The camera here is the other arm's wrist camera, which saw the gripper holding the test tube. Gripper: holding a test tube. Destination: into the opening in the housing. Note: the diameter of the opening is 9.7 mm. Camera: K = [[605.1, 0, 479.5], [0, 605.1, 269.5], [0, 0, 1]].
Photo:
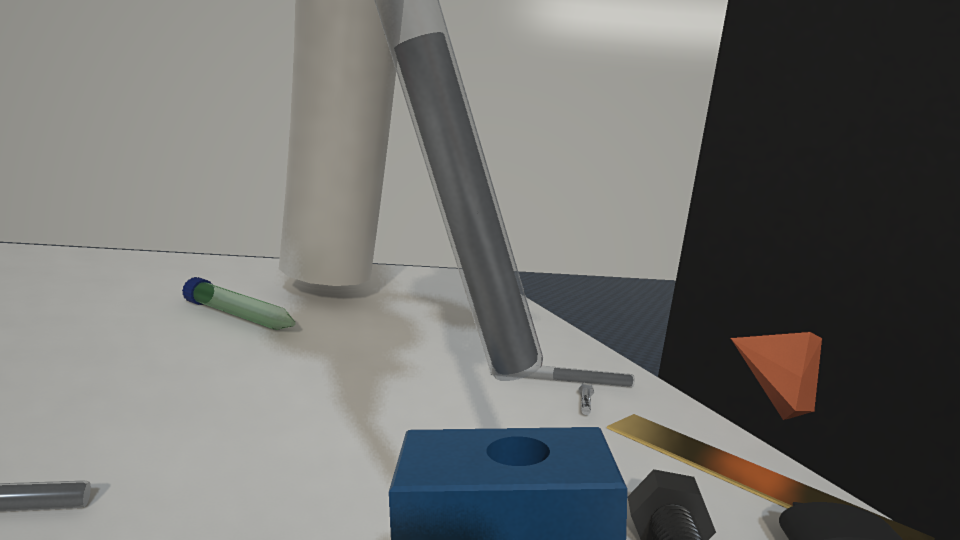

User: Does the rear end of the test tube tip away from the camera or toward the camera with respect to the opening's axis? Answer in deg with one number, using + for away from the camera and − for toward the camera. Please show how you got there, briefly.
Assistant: If it were straight, the test tube would be seen about 71° from end-on
It's seen about 69° from end-on
Its rear end leans 71 - 69 = 2° toward the camera, so its tip points away from the camera
So: -2

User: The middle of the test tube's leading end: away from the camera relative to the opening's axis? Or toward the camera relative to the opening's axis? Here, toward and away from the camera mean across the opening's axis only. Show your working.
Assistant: Tip at [518, 369], opening at [518, 450]
Gap along the axis ≈ 12.1 mm
Pushed straight in, it lands at [518, 443]
Its miss has a component of 6.9 px away from the camera
Scale that way ≈ 2.98 px/mm
Offset = 6.9 / 2.98 = 2.3 mm
So: Away

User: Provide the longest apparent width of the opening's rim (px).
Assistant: 63 px

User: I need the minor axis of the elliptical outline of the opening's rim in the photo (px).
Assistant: 29 px

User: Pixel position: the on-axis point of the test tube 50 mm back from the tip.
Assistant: [418, 39]

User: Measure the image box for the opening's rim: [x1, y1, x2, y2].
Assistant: [486, 436, 549, 466]

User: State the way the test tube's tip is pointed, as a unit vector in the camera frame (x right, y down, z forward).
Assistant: [0.29, 0.94, 0.19]

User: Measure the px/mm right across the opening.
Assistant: 6.6

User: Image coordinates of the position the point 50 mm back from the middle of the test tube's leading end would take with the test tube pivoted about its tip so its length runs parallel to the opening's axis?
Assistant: [515, 24]
